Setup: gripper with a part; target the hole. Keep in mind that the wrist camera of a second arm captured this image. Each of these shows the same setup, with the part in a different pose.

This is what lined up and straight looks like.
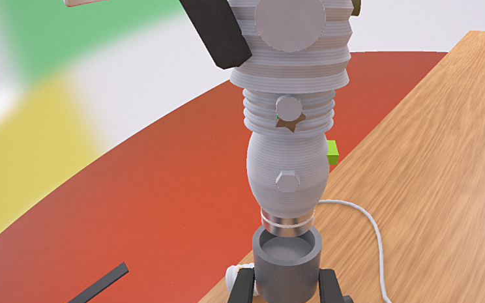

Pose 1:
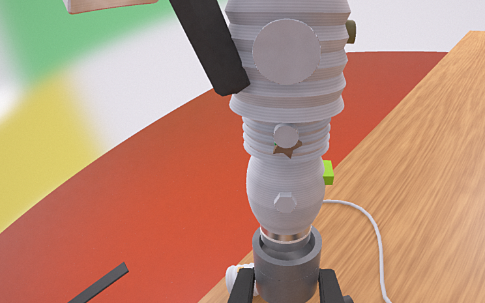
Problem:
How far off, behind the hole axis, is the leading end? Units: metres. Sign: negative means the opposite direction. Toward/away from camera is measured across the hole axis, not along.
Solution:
0.0006
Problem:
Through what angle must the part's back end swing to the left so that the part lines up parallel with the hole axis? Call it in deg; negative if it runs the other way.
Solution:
0.0
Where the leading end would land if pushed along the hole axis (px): [285, 238]
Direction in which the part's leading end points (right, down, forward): [-0.01, 0.82, 0.57]
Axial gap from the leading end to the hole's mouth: 0.0015 m

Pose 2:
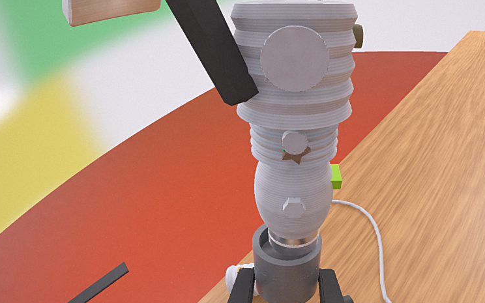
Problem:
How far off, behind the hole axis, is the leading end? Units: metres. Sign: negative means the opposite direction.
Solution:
0.0002
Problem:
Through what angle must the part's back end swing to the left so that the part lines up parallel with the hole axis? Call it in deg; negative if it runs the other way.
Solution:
-1.0
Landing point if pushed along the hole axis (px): [293, 239]
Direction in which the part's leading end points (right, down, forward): [0.01, 0.82, 0.58]
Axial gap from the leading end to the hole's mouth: 0.0003 m

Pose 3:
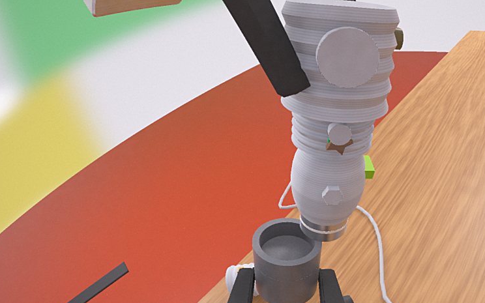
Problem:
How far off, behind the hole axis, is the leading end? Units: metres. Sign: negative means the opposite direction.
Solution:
0.0084
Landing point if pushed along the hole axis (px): [323, 226]
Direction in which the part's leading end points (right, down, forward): [-0.01, 0.80, 0.60]
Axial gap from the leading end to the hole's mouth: 0.0004 m

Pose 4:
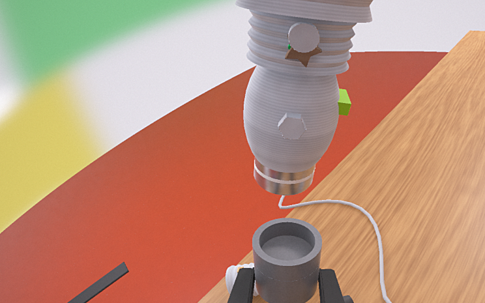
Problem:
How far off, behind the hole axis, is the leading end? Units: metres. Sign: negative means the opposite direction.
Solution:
-0.0025
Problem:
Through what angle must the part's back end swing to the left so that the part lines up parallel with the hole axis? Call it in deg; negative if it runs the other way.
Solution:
5.4
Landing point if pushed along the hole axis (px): [282, 244]
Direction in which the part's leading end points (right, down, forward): [-0.10, 0.76, 0.64]
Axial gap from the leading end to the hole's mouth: 0.0279 m

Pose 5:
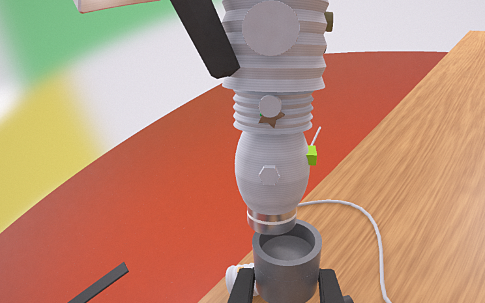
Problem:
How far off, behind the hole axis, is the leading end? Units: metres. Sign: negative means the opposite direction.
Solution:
0.0057
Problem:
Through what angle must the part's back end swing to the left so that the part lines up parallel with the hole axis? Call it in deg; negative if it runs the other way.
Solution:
1.2
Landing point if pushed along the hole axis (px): [272, 229]
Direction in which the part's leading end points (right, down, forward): [-0.03, 0.89, 0.45]
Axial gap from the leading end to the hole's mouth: 0.0035 m

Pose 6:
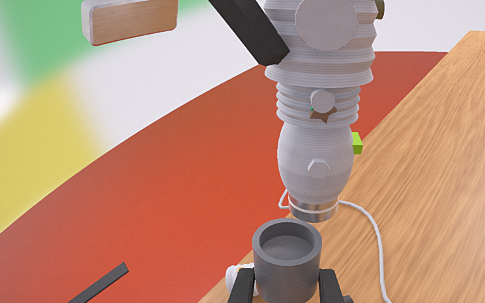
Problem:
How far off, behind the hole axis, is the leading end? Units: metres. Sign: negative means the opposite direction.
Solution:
0.0091
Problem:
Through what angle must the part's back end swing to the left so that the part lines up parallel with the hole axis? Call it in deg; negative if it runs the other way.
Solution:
-0.7
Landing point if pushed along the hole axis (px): [311, 224]
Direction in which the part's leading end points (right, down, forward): [0.00, 0.82, 0.57]
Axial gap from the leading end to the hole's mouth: 0.0079 m
